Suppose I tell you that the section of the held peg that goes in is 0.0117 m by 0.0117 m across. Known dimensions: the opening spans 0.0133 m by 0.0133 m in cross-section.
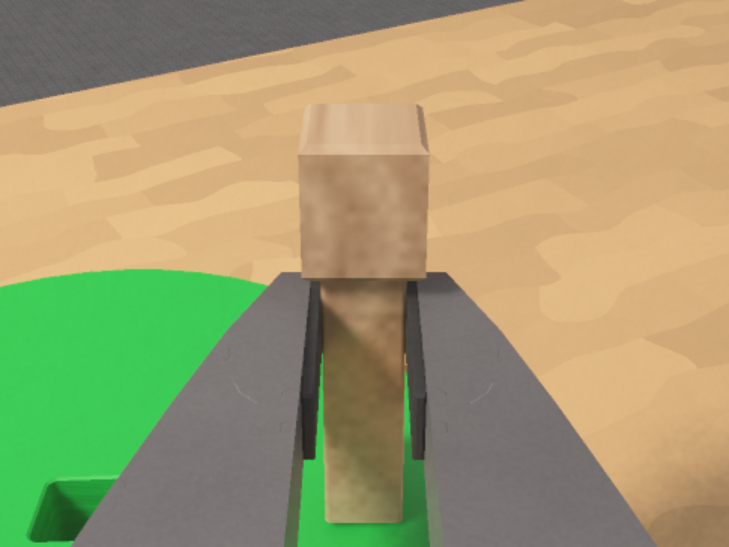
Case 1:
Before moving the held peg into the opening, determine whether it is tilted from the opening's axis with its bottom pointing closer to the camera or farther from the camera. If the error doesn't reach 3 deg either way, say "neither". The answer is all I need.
neither

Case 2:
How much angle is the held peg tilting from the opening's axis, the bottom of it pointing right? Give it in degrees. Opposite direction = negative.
-2

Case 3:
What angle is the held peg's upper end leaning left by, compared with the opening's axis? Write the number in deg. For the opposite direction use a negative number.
-2

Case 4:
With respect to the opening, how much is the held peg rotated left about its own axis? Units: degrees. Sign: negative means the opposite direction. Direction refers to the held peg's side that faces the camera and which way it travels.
+1

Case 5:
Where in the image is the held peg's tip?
[363, 498]

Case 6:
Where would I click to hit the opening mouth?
[80, 507]

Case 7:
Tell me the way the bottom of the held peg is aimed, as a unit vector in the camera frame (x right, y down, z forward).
[0.00, 0.90, 0.43]

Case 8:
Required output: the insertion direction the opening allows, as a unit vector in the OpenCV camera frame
[0.03, 0.89, 0.45]

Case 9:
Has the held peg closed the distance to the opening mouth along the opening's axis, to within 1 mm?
Yes

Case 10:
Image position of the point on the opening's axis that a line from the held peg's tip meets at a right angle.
[80, 505]

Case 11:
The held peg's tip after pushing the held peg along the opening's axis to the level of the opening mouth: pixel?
[363, 500]

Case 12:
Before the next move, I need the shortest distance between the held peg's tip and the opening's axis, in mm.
45 mm
